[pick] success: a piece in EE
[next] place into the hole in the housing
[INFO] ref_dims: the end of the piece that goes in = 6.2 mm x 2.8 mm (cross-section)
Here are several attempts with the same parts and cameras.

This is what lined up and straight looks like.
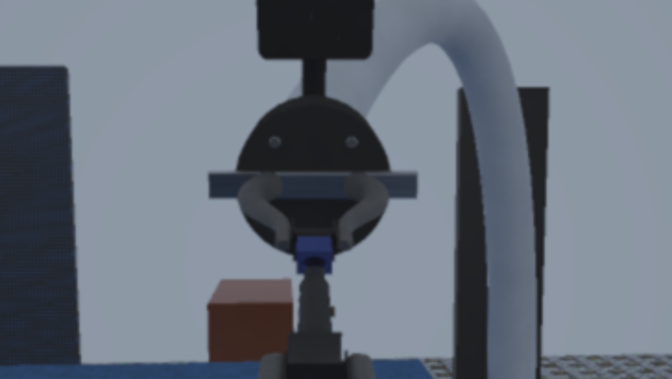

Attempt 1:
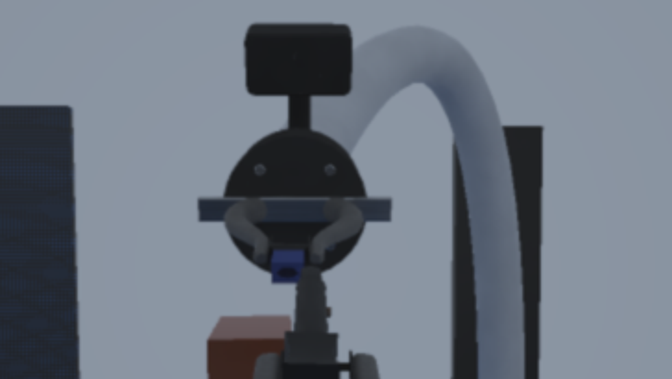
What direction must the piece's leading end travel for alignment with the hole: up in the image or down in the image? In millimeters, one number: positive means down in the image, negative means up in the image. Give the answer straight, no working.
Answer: 9
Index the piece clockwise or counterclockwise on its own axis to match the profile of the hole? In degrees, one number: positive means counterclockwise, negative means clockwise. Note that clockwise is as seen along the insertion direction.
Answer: 2.1
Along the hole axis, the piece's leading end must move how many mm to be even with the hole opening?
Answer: Can't tell exactly when looking along the axis: about 27 to 54 mm. A look from the side would help.

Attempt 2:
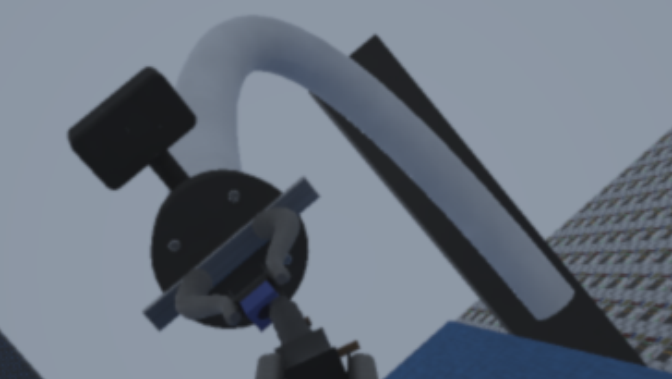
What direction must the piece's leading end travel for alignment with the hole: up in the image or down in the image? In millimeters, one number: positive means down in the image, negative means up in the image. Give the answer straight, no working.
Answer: 4
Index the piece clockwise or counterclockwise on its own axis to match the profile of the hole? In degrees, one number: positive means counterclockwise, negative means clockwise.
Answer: 15.9
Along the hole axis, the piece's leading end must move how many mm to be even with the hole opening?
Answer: Can't tell exactly when looking along the axis: about 0 to 22 mm. A look from the side would help.

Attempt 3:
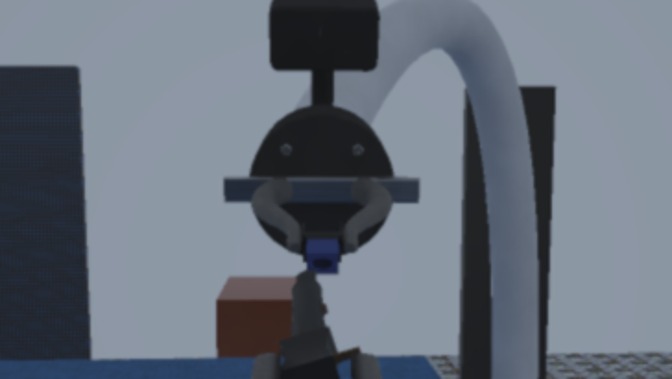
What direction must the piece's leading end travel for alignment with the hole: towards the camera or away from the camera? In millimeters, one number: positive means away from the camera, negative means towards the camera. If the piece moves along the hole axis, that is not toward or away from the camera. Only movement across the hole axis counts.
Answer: 6
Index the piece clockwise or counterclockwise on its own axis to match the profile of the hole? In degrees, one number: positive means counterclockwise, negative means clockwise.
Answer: -17.4
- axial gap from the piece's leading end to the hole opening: 30 mm

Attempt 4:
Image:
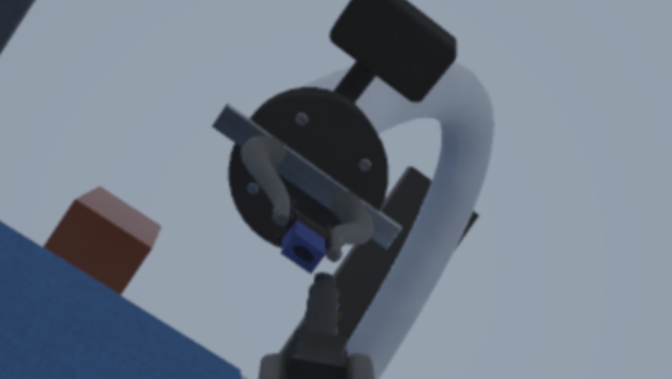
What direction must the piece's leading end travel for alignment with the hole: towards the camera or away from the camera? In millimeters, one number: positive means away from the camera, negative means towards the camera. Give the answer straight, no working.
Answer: -7
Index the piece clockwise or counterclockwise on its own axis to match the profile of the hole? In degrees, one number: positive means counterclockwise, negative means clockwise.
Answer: -25.8
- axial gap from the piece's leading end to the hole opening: 0 mm

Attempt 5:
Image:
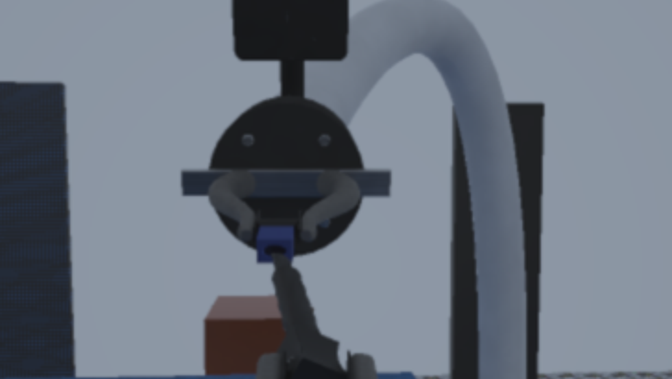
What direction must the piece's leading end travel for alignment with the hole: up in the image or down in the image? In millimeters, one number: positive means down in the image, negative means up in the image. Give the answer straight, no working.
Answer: 0
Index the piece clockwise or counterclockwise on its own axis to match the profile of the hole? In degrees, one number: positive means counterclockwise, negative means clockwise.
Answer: 27.5
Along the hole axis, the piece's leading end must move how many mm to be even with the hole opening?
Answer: Can't tell exactly when looking along the axis: about 3 to 28 mm. A look from the side would help.

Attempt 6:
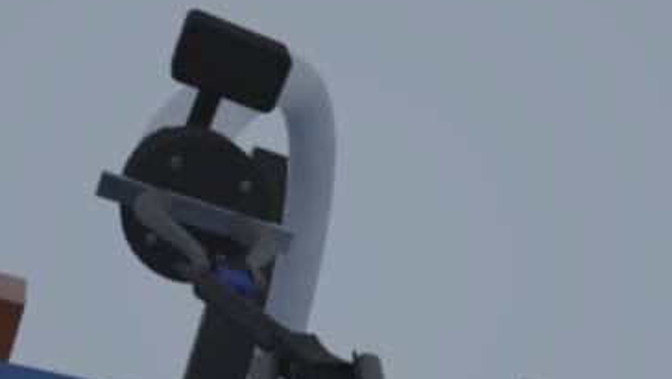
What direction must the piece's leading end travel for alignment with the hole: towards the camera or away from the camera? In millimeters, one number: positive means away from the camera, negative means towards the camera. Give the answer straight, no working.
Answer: 23
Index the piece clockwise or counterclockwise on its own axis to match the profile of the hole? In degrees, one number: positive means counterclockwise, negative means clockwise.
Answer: -3.4
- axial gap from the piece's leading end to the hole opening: 26 mm

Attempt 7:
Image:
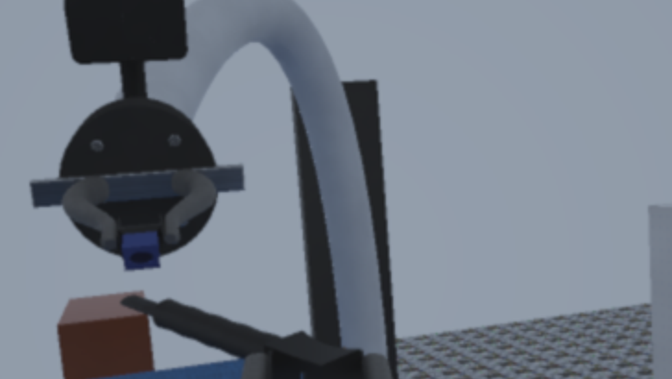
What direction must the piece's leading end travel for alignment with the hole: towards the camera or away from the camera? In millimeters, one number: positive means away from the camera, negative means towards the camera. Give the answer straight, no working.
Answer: -3
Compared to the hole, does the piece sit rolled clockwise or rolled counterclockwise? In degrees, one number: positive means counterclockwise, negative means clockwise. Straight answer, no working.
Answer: -2.5
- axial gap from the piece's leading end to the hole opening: 34 mm
